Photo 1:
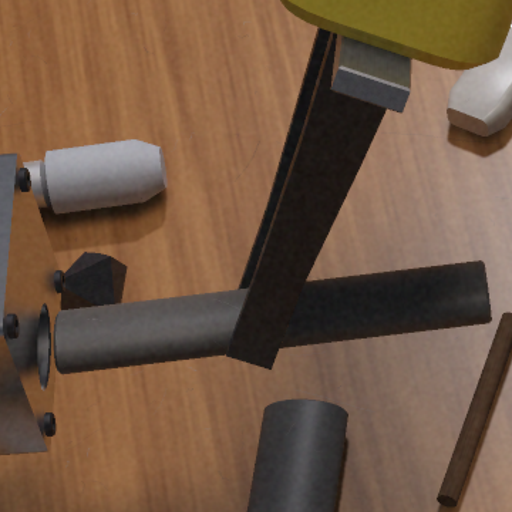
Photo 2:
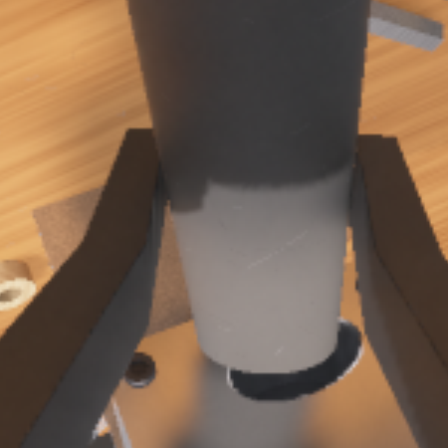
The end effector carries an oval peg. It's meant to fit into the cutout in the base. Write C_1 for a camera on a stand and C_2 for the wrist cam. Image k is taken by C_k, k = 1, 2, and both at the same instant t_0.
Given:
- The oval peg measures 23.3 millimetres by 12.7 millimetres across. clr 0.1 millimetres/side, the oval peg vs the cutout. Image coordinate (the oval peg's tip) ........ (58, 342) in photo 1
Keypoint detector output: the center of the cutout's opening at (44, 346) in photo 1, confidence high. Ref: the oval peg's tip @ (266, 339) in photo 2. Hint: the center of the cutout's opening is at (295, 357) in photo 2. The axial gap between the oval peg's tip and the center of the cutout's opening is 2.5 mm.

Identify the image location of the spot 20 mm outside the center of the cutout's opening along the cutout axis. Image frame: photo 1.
(125, 340)
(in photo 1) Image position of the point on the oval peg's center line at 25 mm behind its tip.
(160, 330)
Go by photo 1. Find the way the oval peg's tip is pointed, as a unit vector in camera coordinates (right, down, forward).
[-0.99, 0.12, -0.02]
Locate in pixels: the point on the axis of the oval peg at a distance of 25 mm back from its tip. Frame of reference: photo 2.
(262, 271)
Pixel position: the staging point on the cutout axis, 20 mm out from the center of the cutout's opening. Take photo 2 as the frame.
(304, 305)
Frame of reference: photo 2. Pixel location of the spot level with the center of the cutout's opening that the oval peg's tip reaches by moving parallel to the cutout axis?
(266, 345)
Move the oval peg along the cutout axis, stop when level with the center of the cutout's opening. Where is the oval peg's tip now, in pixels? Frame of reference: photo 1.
(48, 343)
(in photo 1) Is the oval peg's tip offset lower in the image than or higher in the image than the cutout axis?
Higher
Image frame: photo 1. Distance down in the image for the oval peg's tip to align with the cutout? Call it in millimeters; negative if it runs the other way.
0.7
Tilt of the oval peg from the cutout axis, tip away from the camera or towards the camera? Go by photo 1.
Towards
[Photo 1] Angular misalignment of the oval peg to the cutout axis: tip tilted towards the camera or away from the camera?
Towards
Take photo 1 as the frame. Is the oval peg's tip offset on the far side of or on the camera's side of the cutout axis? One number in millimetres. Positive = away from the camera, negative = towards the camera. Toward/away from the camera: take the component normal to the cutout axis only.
5.3
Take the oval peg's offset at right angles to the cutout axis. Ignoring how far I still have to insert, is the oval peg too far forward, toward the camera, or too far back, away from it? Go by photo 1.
It's too far back.
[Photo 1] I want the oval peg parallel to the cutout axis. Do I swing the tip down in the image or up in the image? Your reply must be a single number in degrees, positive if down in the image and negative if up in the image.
-2
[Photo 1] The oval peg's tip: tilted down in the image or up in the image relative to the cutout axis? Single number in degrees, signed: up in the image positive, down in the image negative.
-2
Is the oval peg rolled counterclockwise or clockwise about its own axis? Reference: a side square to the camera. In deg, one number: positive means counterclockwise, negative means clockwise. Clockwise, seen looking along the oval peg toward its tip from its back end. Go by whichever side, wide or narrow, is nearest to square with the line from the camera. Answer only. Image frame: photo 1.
28
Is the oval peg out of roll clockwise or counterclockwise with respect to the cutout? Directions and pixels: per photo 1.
Clockwise
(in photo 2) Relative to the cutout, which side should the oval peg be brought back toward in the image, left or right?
Right
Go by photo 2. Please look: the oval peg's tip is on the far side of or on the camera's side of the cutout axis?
Far side
